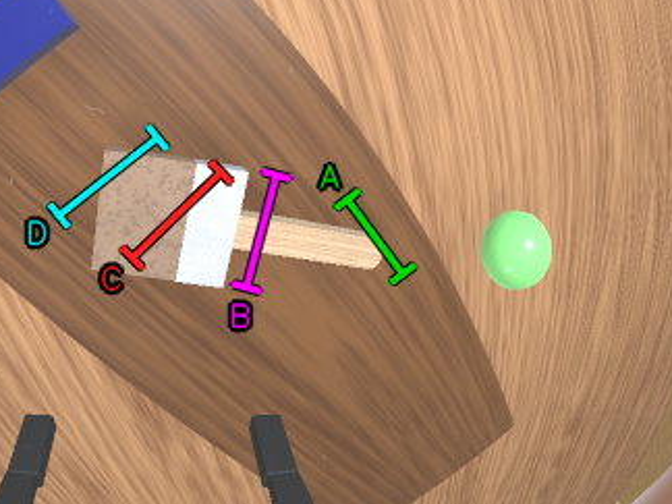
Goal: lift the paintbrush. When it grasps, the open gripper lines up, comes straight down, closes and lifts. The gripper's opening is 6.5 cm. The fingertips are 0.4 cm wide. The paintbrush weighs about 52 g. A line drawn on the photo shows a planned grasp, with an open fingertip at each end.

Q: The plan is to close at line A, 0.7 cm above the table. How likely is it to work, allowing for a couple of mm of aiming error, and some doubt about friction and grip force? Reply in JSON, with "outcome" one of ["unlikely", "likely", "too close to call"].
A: {"outcome": "unlikely"}
